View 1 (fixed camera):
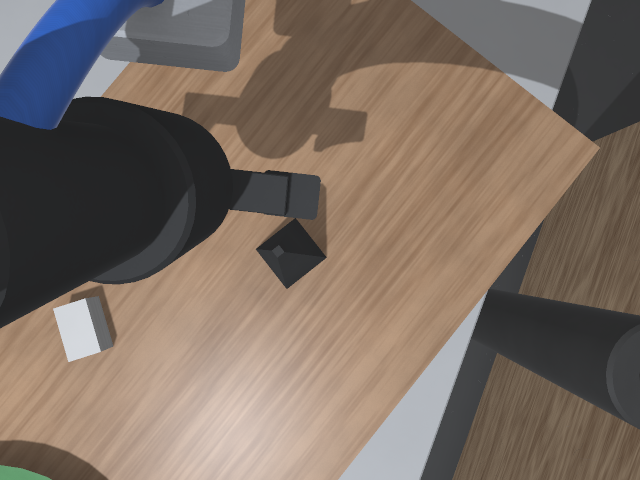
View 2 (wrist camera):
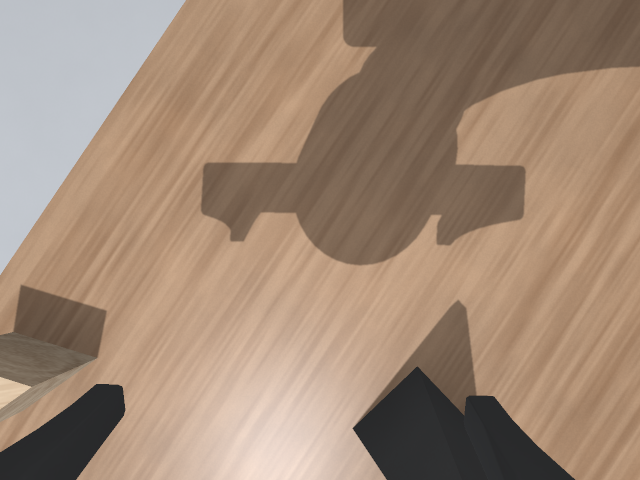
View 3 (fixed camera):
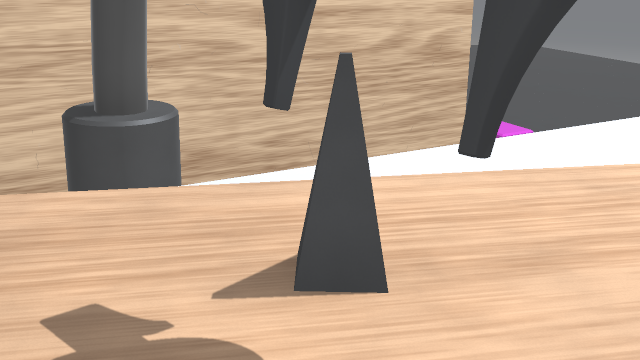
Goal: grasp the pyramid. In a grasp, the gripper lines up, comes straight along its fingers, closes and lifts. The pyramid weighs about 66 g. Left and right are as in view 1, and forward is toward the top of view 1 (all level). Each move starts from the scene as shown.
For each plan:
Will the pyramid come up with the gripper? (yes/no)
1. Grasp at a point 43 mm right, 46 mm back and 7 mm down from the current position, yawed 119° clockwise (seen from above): yes
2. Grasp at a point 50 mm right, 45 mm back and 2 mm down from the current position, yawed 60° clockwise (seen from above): yes
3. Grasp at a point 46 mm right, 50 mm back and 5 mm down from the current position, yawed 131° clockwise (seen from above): yes
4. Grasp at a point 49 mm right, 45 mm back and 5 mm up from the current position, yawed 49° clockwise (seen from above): yes
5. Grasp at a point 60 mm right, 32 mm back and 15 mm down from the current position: no
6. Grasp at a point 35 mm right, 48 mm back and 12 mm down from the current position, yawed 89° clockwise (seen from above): no
